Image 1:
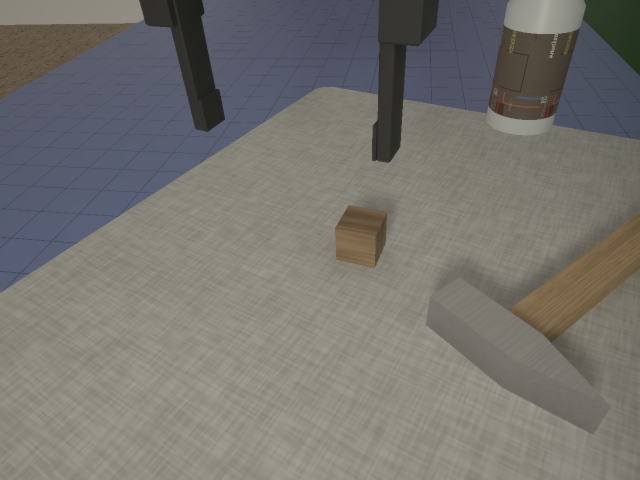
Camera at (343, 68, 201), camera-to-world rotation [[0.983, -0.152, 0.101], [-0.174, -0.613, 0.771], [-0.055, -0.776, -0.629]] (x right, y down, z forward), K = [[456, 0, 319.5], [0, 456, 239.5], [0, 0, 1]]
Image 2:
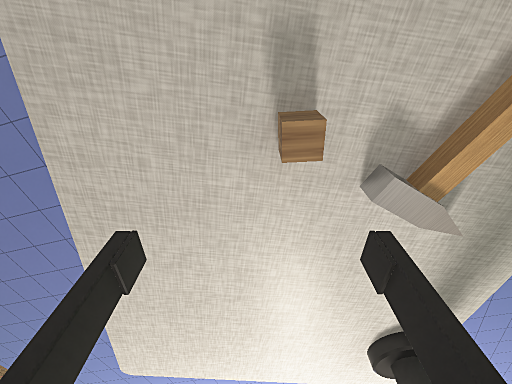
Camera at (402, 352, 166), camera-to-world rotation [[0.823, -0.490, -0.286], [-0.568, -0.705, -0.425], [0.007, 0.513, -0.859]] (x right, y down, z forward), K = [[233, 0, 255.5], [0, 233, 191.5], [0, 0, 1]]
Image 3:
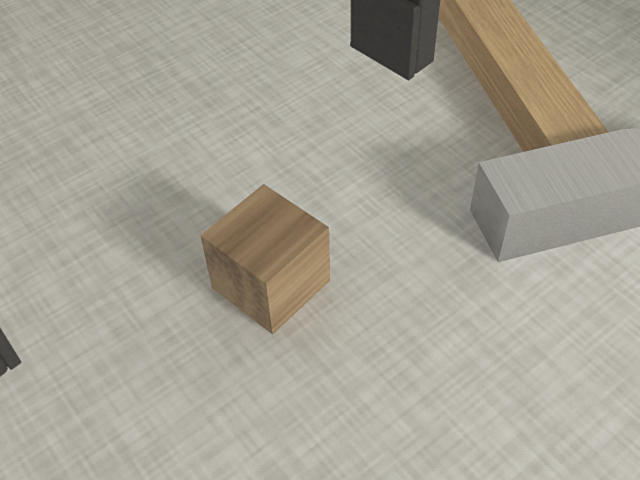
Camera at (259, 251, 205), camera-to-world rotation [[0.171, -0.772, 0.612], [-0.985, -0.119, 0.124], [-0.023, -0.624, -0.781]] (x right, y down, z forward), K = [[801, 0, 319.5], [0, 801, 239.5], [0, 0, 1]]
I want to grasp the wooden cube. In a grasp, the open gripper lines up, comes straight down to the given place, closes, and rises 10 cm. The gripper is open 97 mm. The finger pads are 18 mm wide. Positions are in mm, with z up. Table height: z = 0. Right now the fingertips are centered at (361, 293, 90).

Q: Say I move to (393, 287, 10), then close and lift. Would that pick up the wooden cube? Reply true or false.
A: true

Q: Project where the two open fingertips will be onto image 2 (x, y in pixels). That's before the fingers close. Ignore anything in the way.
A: (226, 150) and (364, 151)

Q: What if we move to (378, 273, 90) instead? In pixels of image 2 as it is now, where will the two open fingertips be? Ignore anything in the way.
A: (200, 255) and (414, 255)

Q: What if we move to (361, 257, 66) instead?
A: (206, 253) and (370, 253)

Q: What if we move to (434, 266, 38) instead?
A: (298, 157) and (461, 158)

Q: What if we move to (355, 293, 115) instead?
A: (102, 301) and (375, 300)
